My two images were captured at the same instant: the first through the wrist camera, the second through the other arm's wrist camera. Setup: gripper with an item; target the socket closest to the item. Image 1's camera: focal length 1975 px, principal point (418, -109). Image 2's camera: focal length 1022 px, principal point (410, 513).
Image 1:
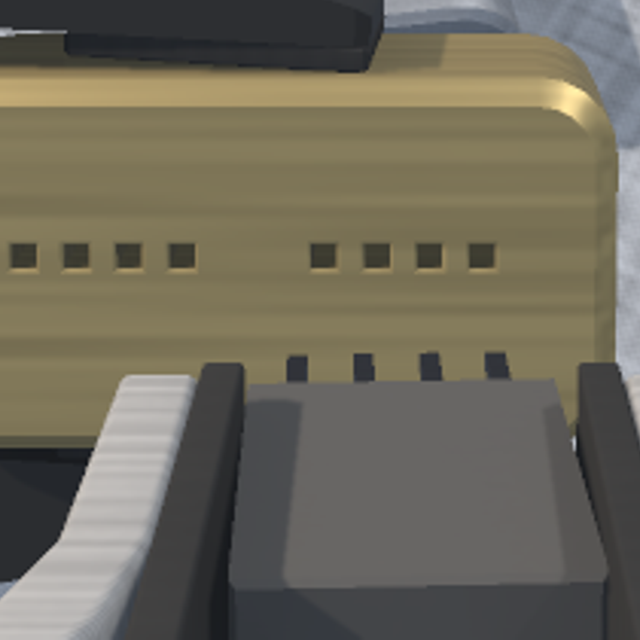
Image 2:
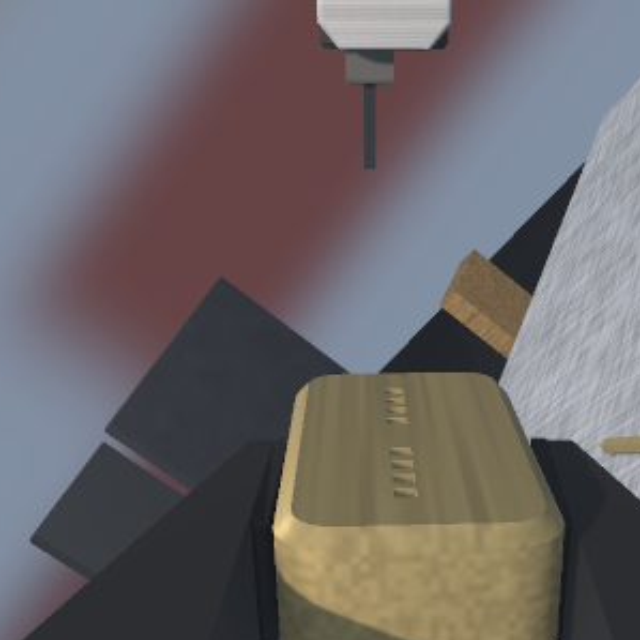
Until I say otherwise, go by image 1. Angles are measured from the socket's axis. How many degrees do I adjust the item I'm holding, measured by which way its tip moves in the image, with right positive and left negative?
3°

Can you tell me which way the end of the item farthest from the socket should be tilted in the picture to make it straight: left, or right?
Left

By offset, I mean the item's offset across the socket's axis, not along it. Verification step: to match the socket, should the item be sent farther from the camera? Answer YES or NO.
YES
